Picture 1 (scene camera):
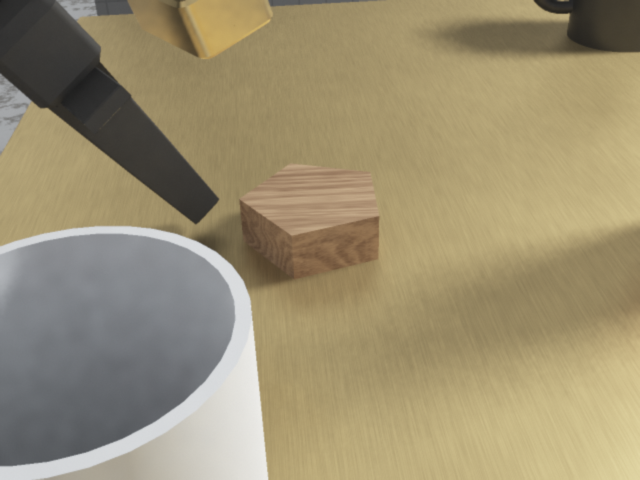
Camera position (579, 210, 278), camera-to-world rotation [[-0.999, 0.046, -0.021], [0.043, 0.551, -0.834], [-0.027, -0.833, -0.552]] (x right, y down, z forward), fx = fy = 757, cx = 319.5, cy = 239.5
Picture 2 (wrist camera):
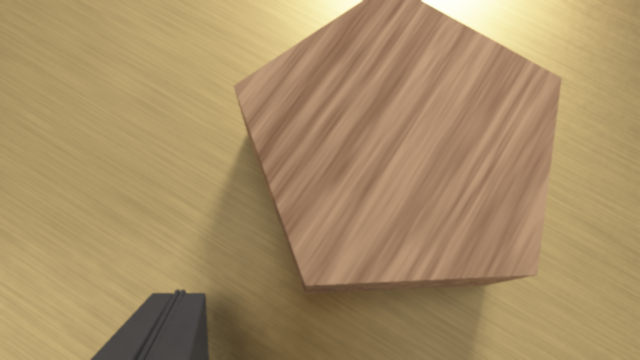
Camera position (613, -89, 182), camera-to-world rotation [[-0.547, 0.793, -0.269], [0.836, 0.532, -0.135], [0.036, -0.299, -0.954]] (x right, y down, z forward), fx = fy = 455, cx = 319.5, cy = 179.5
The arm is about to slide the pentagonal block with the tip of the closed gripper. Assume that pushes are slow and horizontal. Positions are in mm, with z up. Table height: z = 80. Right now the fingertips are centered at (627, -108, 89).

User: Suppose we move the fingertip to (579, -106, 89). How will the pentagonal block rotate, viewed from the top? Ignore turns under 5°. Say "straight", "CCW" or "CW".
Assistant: CW
